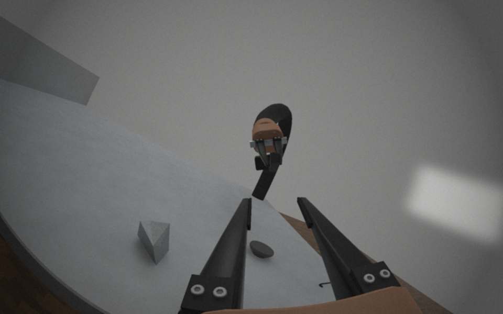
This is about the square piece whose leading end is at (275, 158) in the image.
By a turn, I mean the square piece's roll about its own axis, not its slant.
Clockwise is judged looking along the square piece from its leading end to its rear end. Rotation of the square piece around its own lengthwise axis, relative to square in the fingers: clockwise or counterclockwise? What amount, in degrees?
clockwise, 4°

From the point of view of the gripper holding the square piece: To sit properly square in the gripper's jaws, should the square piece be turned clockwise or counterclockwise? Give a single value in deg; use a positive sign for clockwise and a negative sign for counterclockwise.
4
